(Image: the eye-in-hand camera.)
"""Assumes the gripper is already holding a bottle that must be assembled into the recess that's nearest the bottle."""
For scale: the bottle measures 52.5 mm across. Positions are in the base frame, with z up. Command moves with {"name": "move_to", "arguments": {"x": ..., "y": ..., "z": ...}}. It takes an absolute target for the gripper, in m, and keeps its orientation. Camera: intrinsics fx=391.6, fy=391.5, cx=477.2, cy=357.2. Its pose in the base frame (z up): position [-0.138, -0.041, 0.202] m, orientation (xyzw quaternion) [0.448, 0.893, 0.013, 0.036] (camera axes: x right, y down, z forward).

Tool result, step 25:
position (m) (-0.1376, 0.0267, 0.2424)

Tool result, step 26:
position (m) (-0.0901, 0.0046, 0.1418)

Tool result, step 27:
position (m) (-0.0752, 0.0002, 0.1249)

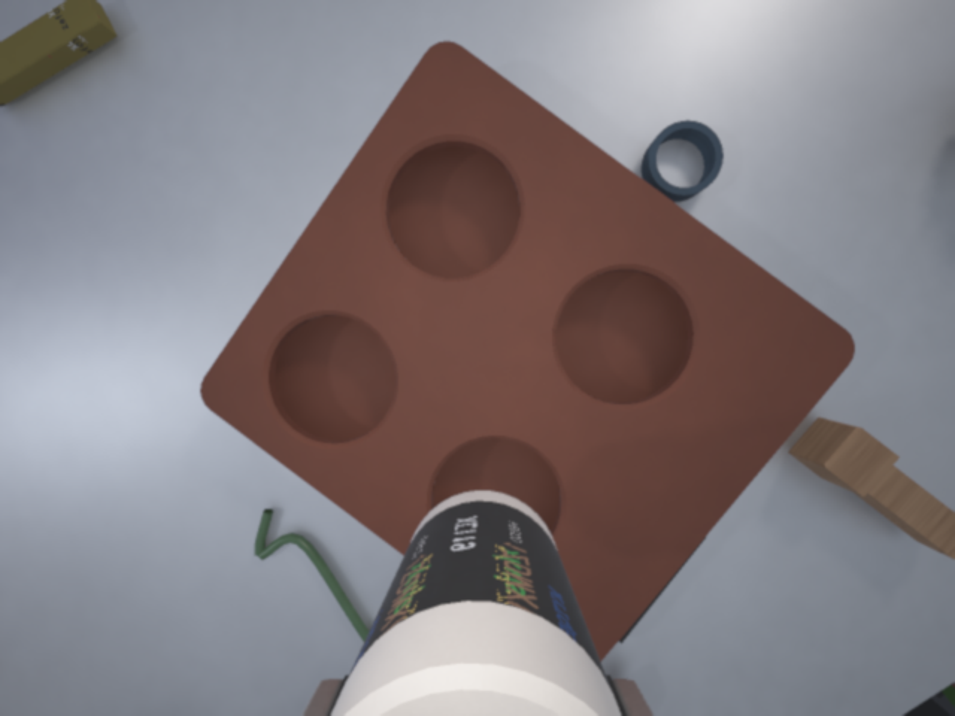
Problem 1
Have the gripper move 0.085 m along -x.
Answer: {"name": "move_to", "arguments": {"x": -0.1602, "y": 0.0002, "z": 0.1249}}
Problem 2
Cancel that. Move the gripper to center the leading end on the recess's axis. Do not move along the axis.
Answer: {"name": "move_to", "arguments": {"x": -0.0800, "y": 0.0020, "z": 0.1249}}
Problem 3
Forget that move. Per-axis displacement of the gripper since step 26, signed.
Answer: (0.0149, -0.0044, -0.0169)
